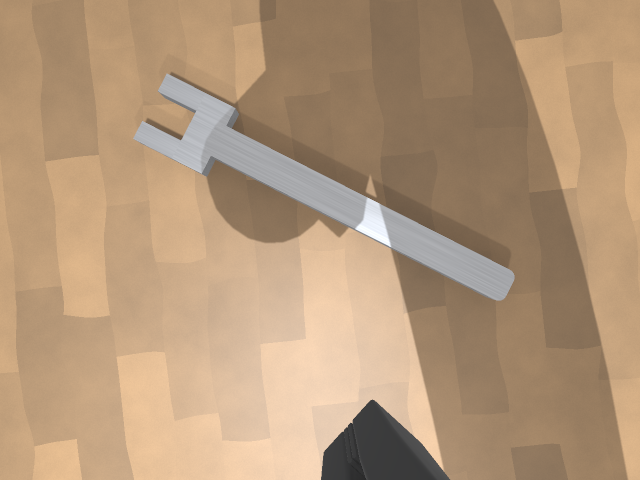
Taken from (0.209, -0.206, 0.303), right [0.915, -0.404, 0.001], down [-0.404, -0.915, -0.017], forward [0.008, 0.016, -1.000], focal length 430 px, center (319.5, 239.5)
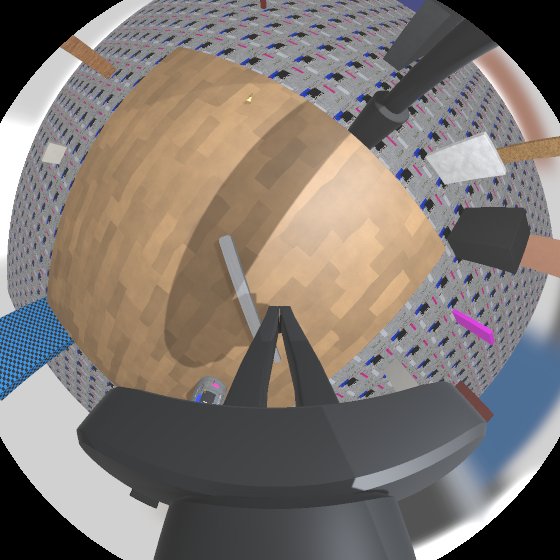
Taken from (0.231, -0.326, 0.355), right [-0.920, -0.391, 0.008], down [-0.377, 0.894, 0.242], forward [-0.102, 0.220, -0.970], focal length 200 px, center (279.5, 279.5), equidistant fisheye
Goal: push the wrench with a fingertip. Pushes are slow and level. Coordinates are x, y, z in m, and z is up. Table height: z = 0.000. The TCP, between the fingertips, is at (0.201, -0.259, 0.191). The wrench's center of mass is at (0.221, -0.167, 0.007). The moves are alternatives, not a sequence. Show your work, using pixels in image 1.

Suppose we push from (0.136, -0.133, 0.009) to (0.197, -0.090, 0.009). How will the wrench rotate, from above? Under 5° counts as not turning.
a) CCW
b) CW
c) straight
Center of mass: (312, 189)
Path: (178, 193) to (235, 101)
Looking along the push, its line passes 0.077 m left of the center of mass.
Pushing on the left turns it clockwise.
Answer: b

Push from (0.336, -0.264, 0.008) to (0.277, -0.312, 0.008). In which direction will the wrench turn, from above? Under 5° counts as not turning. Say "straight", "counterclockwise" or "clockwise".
Center of mass: (312, 189)
Path: (522, 251) to (473, 350)
Looking along the push, its line passes 0.148 m left of the center of mass.
Pushing on the left turns it clockwise.
Answer: clockwise

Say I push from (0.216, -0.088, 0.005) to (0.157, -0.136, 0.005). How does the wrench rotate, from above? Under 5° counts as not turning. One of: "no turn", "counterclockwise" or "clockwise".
Center of mass: (312, 189)
Path: (260, 89) to (210, 185)
Looking along the push, its line passes 0.065 m right of the center of mass.
Pushing on the right turns it counterclockwise.
Answer: counterclockwise

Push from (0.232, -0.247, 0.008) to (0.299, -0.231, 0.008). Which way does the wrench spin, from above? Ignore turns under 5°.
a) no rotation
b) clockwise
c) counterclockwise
Center of mass: (312, 189)
Path: (374, 290) to (454, 228)
Looking along the push, its line passes 0.080 m right of the center of mass.
Pushing on the right turns it counterclockwise.
Answer: c

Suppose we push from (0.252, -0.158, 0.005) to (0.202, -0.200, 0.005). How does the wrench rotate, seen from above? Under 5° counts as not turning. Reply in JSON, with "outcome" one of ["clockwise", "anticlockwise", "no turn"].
Center of mass: (312, 189)
Path: (348, 160) to (305, 244)
Looking along the push, its line passes 0.013 m left of the center of mass.
Pushing on the left turns it clockwise.
Answer: {"outcome": "clockwise"}
